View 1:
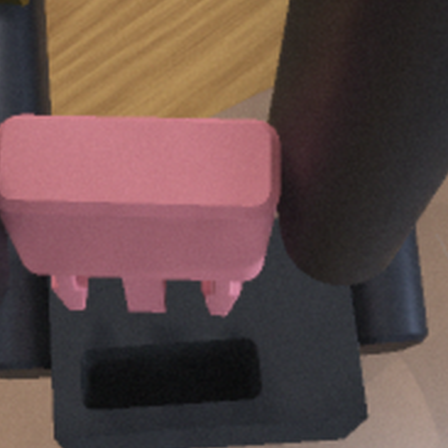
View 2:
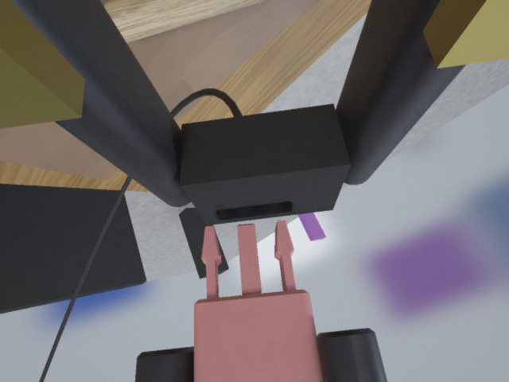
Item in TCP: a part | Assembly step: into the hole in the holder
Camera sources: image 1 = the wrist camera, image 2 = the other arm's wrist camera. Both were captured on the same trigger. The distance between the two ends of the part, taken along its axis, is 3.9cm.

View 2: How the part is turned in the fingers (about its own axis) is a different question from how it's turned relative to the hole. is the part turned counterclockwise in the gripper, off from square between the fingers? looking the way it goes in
no

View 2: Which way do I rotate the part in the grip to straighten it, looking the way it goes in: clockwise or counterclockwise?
counterclockwise

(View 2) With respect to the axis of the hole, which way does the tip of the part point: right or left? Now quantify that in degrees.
0.0°

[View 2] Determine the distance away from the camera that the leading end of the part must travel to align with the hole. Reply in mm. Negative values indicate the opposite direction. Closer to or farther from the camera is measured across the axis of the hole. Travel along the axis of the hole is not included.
10.4

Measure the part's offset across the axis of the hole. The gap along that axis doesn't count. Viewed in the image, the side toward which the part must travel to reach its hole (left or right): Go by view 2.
Right

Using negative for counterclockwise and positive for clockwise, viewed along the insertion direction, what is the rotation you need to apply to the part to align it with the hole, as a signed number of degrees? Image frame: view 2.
-6.7°

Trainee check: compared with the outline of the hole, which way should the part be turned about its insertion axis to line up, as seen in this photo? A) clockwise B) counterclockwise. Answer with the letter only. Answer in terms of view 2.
B

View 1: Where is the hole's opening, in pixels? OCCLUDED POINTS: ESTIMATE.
(169, 373)

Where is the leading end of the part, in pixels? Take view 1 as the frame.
(148, 286)

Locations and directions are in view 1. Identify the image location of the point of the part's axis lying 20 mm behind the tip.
(142, 233)

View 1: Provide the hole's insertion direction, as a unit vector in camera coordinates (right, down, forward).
[0.07, 0.29, 0.95]

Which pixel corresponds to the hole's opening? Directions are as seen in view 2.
(253, 211)

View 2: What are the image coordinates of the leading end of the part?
(245, 228)

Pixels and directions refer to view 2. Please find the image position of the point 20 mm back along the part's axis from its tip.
(252, 302)

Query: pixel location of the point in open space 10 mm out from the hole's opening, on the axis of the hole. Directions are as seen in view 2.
(256, 240)

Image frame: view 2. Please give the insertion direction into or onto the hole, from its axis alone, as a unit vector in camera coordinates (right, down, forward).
[-0.10, -0.89, 0.45]

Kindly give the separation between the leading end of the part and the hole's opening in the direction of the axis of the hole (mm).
9.2

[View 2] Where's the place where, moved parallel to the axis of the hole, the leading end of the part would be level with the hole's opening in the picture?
(243, 198)

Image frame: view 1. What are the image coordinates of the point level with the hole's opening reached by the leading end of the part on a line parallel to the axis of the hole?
(150, 305)
